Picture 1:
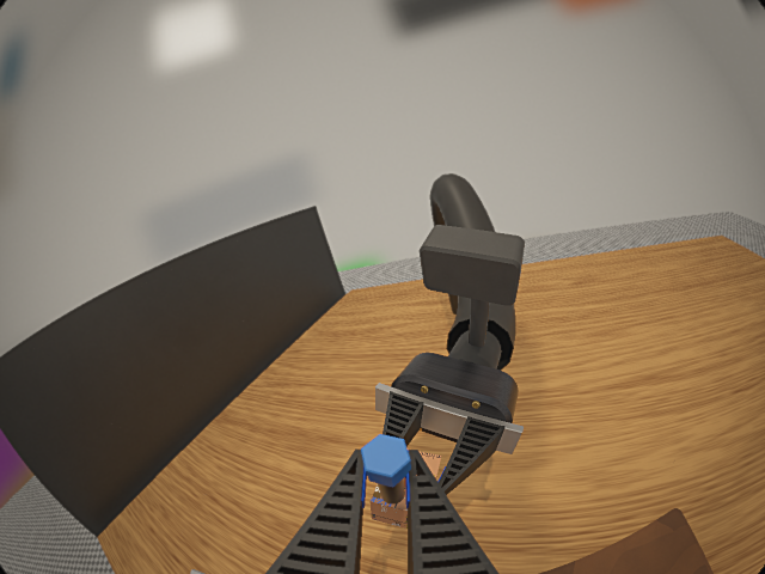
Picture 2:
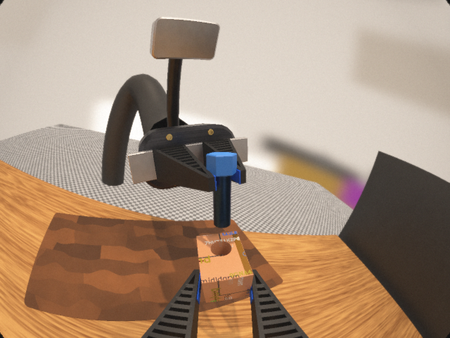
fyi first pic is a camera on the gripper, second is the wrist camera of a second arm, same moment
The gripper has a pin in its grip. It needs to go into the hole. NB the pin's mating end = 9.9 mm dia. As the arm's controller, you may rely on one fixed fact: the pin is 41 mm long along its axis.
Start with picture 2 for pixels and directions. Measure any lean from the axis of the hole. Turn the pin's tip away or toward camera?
away
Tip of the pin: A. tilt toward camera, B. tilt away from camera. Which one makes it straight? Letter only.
B
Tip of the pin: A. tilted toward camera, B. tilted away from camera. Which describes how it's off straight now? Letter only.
A
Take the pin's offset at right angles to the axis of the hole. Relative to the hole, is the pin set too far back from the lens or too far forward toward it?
Too far back from the lens, 10.7 mm.
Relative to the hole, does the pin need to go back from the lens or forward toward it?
Forward toward the lens, 10.7 mm.
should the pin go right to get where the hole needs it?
no
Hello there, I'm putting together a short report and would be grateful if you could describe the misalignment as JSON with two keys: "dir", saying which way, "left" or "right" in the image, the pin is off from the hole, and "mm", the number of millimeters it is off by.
{"dir": "right", "mm": 1.1}
